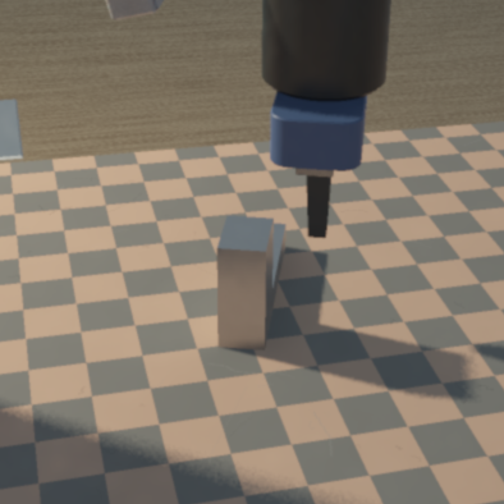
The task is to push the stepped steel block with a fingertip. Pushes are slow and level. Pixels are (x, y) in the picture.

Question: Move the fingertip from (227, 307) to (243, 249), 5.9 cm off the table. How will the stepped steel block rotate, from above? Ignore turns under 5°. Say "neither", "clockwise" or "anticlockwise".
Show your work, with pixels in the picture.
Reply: In the picture, it goes mostly up.
The center of mass is at (250, 275). Projected to the push's height, it's at (250, 221).
The push's line passes through the center of mass.
Pushing up, through the center of mass, slides it with almost no turn.
Answer: neither
